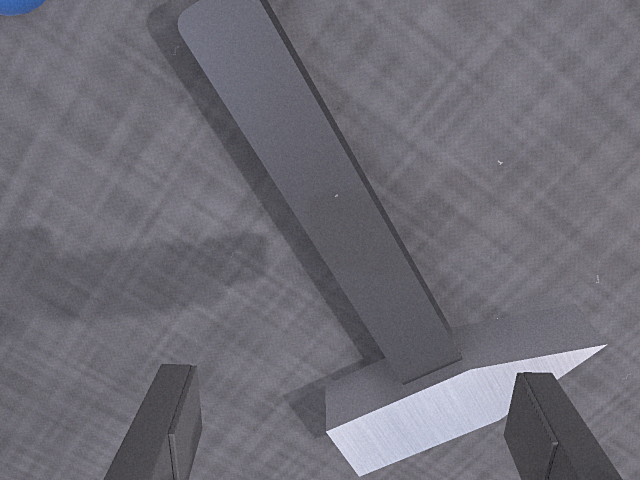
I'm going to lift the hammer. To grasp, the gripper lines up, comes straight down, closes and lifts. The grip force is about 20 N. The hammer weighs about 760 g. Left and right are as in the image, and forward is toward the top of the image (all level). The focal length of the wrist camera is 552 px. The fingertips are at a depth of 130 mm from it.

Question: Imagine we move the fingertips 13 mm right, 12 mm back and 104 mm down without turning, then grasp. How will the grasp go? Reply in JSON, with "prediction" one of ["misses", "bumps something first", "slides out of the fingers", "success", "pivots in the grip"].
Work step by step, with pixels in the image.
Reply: Open fingertips: [284, 250] and [460, 254]
Their height above the table: 6 mm
Way in: clear.
The fingers overlap it by 17 mm from their tips.
Width at the pads: 42 mm
Once gripped, the pads press on it about 15° from head-on.
Weight: about 760 g
Center of mass: [428, 375], 63 mm horizontally from the middle of where it's gripped
That's more twist than the pads can resist.
Answer: {"prediction": "pivots in the grip"}

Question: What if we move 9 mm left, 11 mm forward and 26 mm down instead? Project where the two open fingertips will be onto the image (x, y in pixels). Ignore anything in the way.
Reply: [181, 298] and [451, 304]

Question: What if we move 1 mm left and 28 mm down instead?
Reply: [217, 330] and [476, 336]
